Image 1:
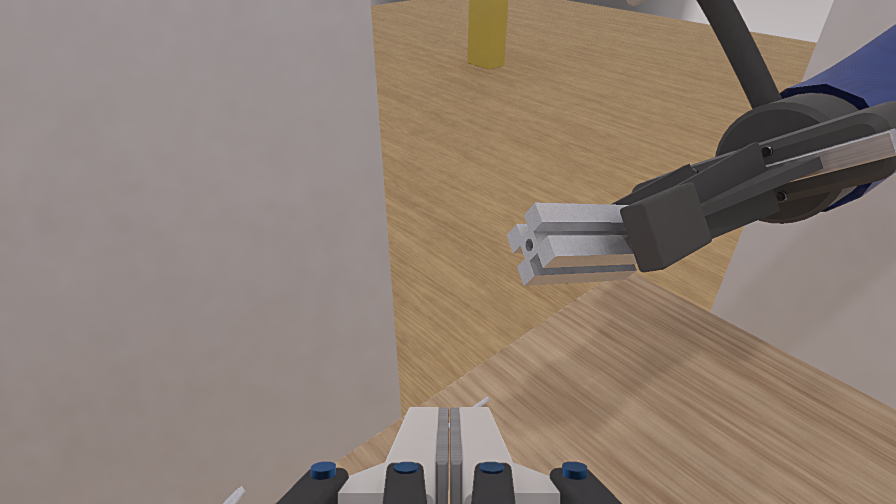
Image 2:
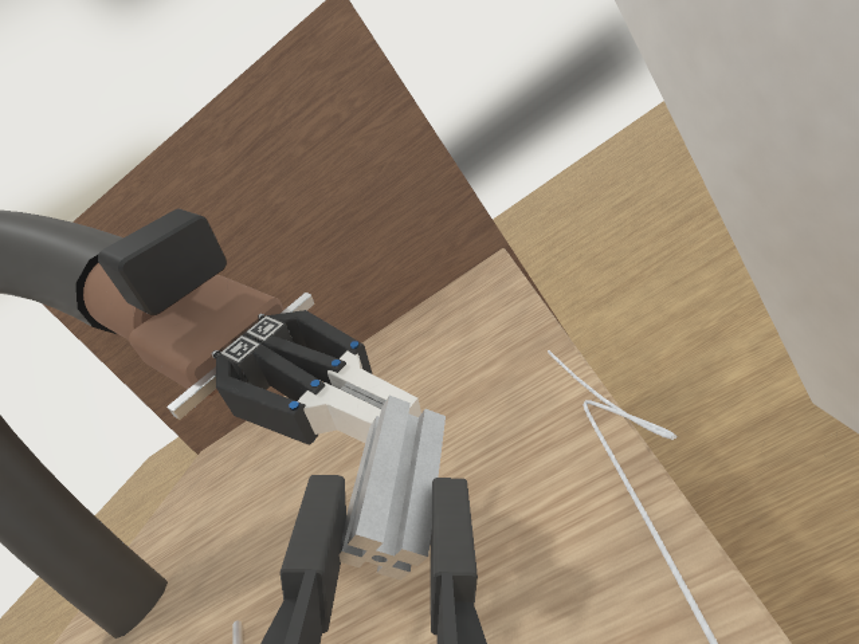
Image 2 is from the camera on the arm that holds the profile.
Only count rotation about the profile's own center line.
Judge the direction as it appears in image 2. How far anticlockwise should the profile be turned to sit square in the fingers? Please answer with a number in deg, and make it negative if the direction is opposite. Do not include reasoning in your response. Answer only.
21
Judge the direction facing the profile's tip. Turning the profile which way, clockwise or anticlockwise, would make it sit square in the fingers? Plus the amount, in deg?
21° clockwise
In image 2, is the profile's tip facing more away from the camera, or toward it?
Away
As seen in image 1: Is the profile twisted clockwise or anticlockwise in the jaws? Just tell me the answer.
Anticlockwise
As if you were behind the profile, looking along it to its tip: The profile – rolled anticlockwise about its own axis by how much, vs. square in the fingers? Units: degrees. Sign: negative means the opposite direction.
-21
